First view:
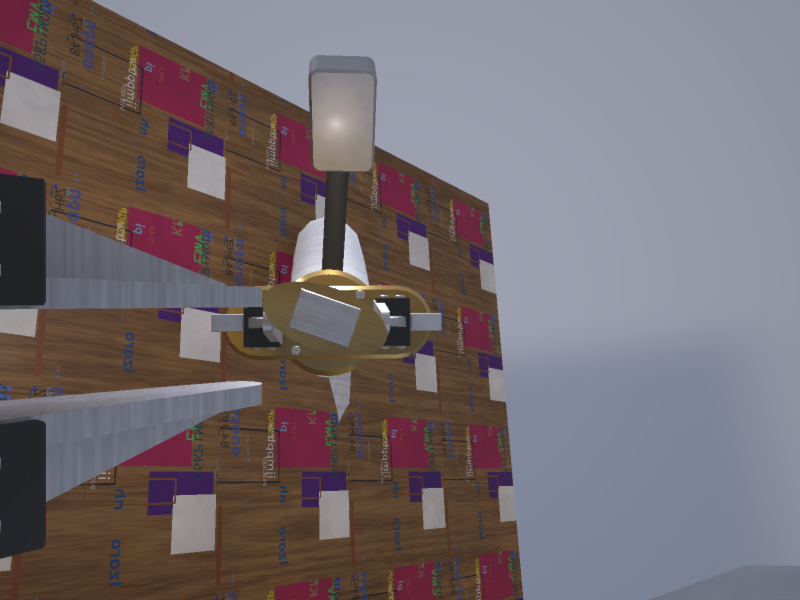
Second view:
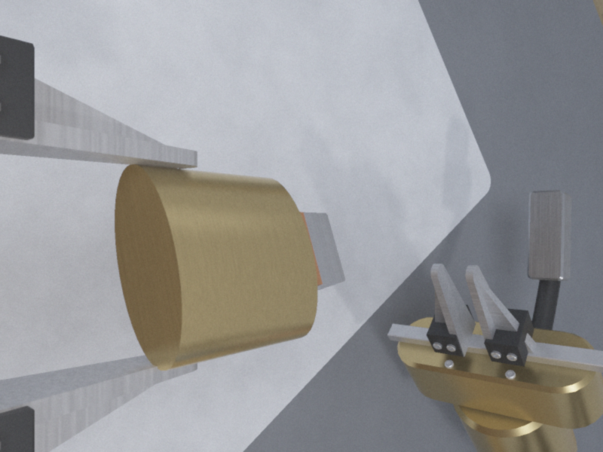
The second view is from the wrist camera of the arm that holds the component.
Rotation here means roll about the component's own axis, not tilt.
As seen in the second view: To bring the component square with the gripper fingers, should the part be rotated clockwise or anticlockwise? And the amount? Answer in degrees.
19 degrees clockwise
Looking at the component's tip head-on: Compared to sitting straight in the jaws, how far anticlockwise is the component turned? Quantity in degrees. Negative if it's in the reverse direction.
-19
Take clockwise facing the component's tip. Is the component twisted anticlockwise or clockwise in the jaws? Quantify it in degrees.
19 degrees clockwise
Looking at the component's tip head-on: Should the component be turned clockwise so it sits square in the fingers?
no
